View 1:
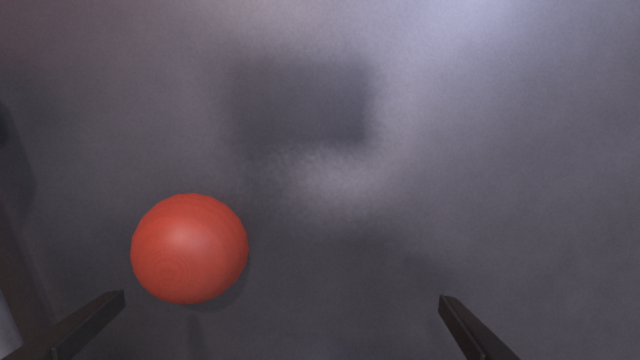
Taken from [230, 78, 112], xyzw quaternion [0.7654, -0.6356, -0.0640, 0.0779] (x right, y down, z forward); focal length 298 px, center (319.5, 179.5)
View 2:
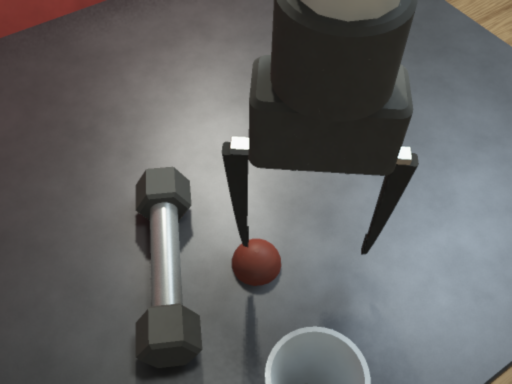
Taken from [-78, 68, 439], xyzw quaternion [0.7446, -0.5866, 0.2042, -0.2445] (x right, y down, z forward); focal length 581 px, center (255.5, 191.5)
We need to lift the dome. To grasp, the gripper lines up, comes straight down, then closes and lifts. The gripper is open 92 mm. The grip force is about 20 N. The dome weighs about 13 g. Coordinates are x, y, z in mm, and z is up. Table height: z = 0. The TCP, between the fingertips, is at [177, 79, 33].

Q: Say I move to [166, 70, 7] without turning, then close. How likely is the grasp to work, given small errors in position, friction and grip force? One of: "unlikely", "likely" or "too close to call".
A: unlikely

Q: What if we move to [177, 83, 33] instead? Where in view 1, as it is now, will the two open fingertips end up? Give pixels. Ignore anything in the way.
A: [111, 295] and [425, 300]

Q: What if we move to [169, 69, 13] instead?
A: [187, 289] and [437, 293]

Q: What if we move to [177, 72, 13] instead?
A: [181, 268] and [436, 272]

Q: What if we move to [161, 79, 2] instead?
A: [172, 286] and [398, 290]
